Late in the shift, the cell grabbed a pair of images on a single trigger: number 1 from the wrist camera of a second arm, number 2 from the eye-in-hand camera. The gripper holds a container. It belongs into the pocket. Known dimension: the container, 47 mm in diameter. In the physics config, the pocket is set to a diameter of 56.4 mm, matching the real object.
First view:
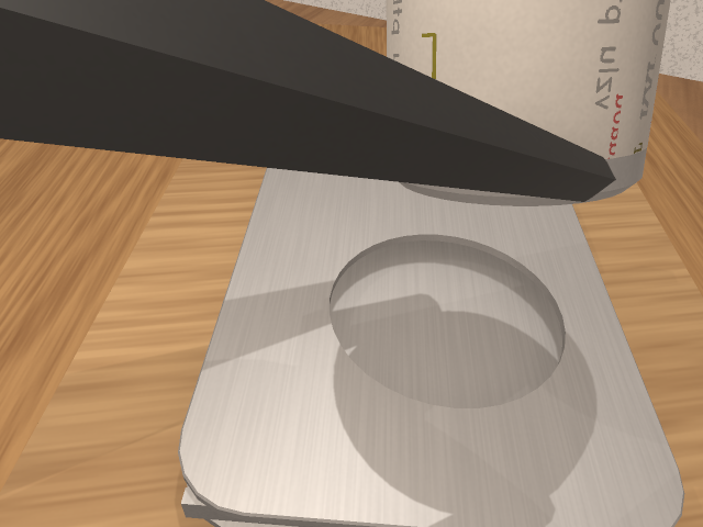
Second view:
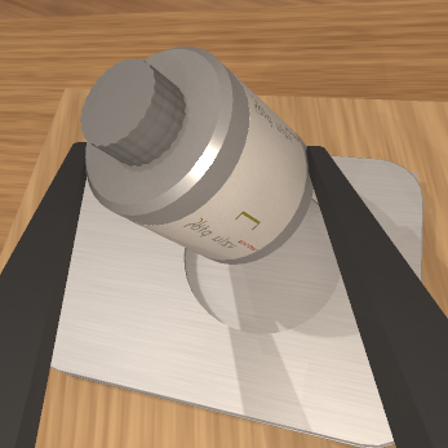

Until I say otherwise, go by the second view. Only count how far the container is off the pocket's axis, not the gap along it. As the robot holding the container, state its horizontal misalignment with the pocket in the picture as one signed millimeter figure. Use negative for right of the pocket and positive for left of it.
-2.3 mm
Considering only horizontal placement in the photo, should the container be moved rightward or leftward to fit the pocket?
It should be moved leftward.
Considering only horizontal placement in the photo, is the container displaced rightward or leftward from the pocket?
It's displaced rightward.
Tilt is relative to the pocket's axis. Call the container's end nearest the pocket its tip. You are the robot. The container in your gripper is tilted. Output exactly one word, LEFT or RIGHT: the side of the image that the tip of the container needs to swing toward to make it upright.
LEFT
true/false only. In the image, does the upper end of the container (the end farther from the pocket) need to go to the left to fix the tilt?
false
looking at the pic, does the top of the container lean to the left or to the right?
left
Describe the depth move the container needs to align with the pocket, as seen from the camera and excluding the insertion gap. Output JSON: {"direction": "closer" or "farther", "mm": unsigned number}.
{"direction": "closer", "mm": 5.9}
